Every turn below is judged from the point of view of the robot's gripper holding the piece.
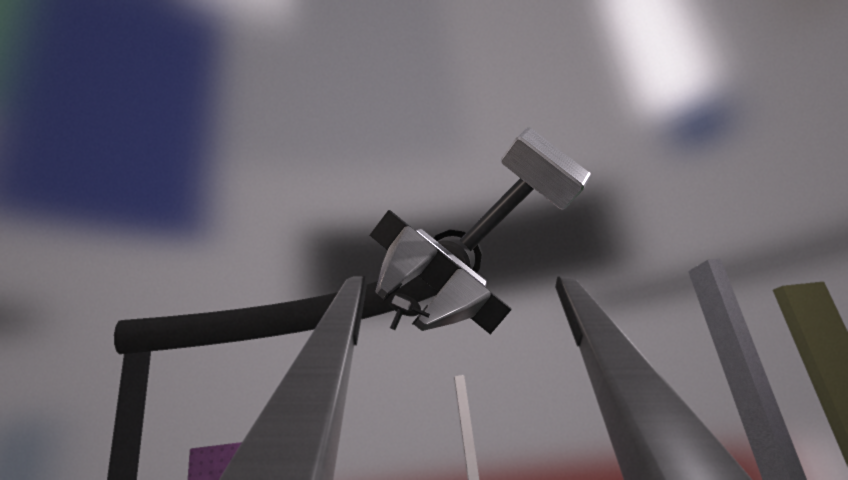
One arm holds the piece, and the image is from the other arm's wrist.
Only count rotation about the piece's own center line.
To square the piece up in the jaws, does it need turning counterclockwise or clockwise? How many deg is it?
15.5° counterclockwise

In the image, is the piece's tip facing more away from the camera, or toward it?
Toward
